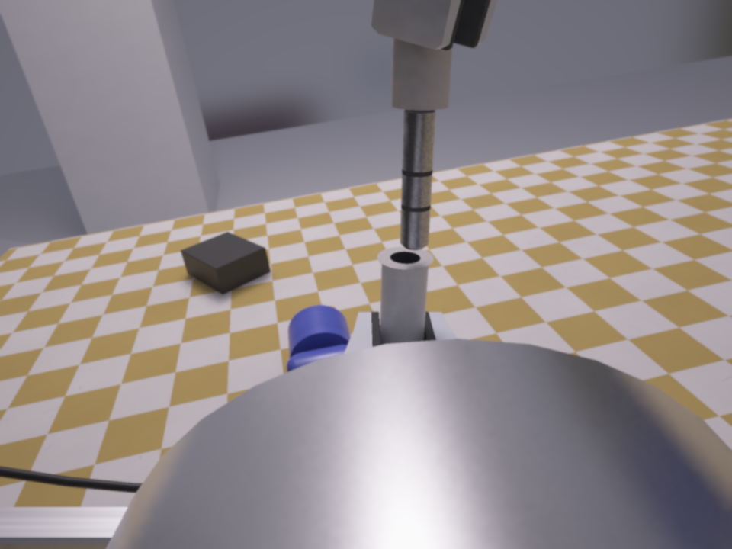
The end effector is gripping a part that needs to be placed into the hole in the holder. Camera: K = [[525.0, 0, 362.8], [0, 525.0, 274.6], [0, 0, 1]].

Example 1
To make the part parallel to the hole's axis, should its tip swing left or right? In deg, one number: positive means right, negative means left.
-1
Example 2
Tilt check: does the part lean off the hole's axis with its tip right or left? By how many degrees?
1 degree right
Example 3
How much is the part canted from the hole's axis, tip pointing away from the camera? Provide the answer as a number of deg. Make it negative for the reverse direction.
-1
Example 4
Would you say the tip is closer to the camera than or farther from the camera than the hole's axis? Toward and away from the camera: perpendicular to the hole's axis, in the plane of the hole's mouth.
Closer
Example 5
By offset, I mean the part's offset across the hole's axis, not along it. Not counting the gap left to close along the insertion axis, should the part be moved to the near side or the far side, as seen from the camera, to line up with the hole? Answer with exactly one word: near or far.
far
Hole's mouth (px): [405, 257]
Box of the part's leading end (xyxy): [404, 242, 424, 250]
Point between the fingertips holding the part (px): [429, 40]
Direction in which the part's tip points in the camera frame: [0.00, 0.90, 0.43]
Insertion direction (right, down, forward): [-0.01, 0.90, 0.44]
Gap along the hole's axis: 4 mm
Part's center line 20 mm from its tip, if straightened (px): [418, 157]
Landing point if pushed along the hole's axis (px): [413, 263]
